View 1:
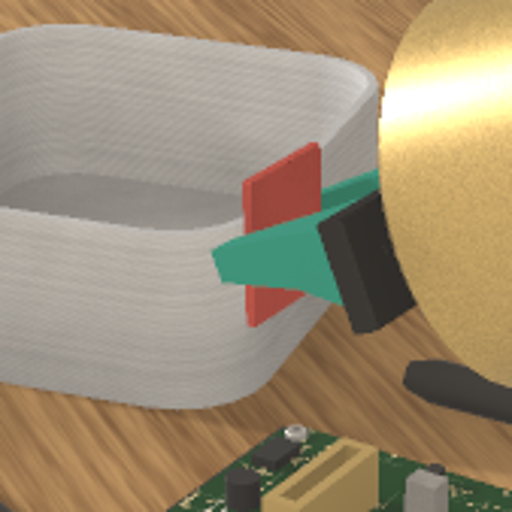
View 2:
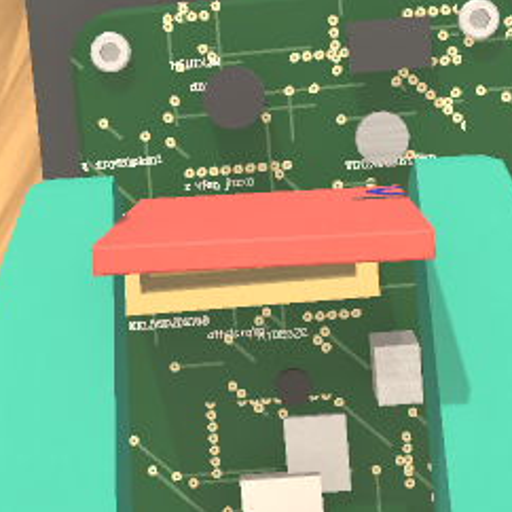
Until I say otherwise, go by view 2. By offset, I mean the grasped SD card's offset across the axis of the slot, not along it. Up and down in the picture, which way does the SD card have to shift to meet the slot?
Down
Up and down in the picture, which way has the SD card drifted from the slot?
Up
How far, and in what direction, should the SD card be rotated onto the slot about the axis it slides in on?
2 degrees counterclockwise
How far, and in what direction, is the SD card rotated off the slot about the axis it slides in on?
2 degrees clockwise
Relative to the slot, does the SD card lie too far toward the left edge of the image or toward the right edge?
It lies too far toward the right edge.
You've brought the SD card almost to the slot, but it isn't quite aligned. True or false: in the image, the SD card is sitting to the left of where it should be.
False
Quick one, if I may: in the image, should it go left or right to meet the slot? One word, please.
left
